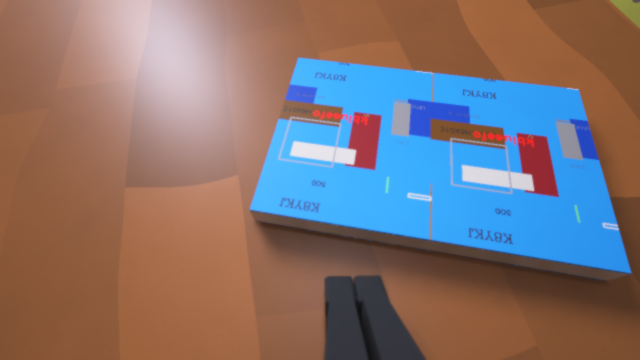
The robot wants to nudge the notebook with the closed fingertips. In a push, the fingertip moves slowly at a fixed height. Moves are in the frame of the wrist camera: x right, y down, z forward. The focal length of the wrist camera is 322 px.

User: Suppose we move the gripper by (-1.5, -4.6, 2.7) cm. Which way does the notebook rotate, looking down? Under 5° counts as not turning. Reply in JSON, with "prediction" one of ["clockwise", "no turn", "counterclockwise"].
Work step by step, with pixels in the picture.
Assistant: The push goes from (352, 294) to (311, 167).
In the picture, it goes mostly up.
The center of mass is at (427, 151).
The push's line passes left of the center of mass.
Pushing up, left of the center of mass, turns it clockwise.
Answer: {"prediction": "clockwise"}

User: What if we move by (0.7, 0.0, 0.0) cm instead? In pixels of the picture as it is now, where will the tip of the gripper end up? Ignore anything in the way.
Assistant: (373, 294)

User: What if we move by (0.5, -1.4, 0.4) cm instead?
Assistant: (366, 254)

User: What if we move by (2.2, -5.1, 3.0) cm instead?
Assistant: (395, 156)

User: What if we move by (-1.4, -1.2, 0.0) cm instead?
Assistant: (312, 259)

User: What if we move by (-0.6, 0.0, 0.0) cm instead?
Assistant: (334, 295)
